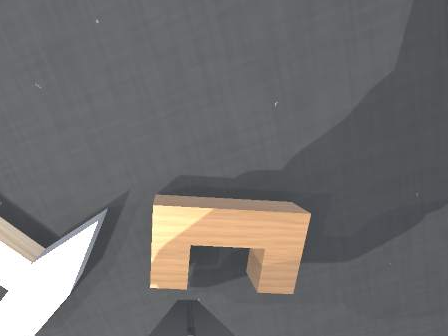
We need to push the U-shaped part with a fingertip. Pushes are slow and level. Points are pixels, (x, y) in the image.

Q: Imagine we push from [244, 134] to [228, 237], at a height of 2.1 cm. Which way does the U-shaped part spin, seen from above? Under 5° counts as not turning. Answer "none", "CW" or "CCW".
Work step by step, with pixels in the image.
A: In the image, it goes mostly down.
The center of mass is at [223, 237]. Projected to the push's height, it's at [226, 241].
The push's line passes through the center of mass.
Pushing down, through the center of mass, slides it with almost no turn.
Answer: none
